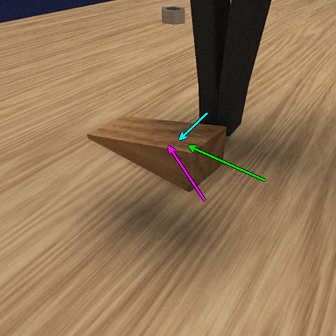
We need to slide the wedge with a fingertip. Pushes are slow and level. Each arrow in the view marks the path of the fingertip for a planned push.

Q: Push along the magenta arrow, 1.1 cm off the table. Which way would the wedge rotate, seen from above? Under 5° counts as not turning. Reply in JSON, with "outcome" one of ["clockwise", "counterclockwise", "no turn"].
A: {"outcome": "no turn"}

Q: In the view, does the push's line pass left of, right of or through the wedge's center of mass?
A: Through it

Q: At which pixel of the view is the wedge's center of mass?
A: (165, 145)

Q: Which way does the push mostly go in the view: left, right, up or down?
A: up

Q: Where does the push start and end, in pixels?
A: From (204, 200) to (169, 147)
